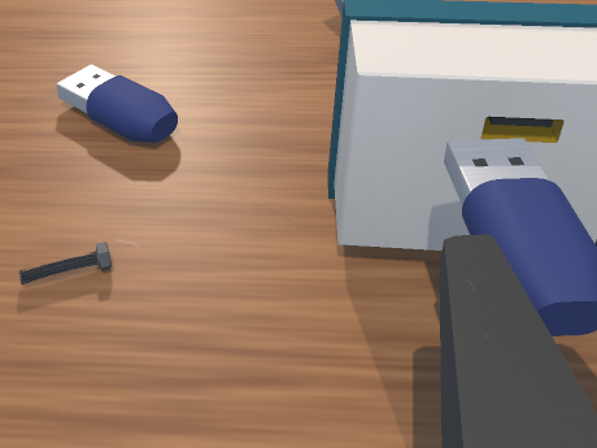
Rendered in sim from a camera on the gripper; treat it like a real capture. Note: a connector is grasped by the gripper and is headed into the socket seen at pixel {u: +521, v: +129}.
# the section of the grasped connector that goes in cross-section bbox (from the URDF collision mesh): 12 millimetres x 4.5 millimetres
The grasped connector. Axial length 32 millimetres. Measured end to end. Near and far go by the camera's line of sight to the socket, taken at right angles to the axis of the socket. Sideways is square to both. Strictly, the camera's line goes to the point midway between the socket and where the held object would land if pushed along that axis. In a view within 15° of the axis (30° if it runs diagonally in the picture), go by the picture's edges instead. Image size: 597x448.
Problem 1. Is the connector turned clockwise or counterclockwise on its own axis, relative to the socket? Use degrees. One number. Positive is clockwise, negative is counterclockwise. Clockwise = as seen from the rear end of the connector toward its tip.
-2
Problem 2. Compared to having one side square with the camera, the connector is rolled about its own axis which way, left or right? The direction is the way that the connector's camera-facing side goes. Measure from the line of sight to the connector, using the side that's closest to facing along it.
Right
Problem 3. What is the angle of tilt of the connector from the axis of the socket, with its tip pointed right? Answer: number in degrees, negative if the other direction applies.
-5
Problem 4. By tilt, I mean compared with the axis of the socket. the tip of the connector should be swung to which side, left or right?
right
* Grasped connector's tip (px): (483, 149)
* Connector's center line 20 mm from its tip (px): (531, 243)
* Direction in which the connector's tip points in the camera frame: [0.00, -0.55, 0.84]
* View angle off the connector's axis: 43°
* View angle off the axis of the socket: 40°
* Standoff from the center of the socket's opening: 5.4 mm
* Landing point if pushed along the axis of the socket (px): (476, 129)
